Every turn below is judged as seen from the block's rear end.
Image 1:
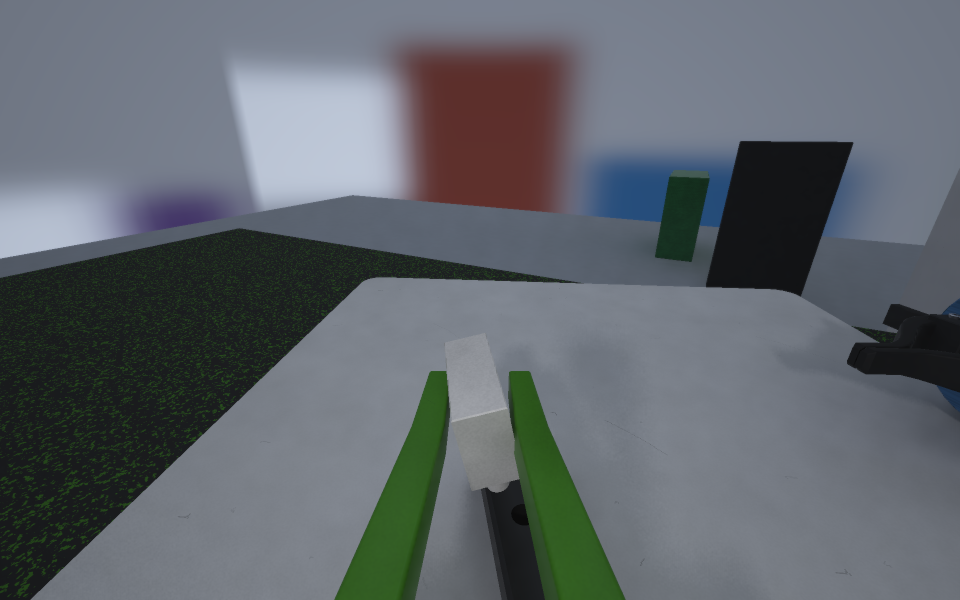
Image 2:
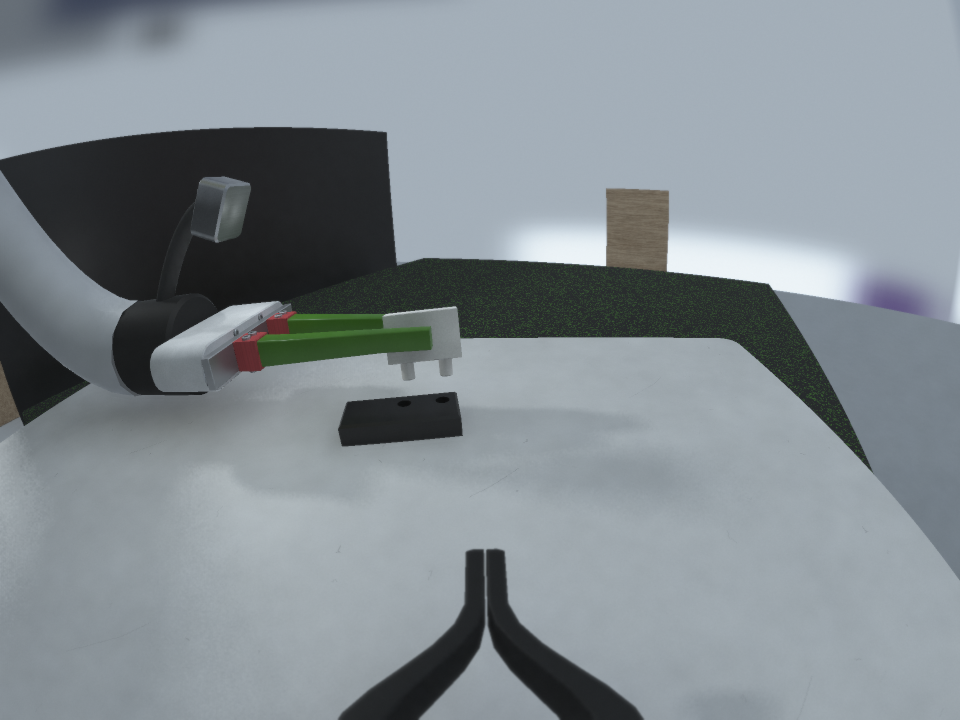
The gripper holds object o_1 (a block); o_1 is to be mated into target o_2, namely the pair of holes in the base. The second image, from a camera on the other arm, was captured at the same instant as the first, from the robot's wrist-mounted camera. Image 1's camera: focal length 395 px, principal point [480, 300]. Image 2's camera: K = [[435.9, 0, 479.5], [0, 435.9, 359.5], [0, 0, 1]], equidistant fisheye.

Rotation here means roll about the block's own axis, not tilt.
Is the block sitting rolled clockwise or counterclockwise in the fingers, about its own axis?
Counterclockwise
